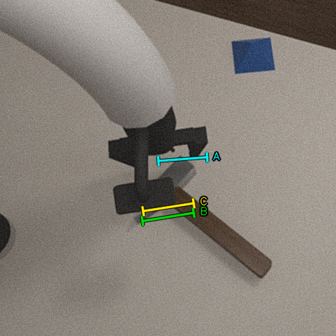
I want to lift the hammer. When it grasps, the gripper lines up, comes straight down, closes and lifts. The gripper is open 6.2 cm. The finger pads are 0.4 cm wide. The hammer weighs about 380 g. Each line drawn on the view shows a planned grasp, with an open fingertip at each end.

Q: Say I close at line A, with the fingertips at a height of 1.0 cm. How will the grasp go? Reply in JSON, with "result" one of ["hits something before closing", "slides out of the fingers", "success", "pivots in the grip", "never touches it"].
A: {"result": "slides out of the fingers"}
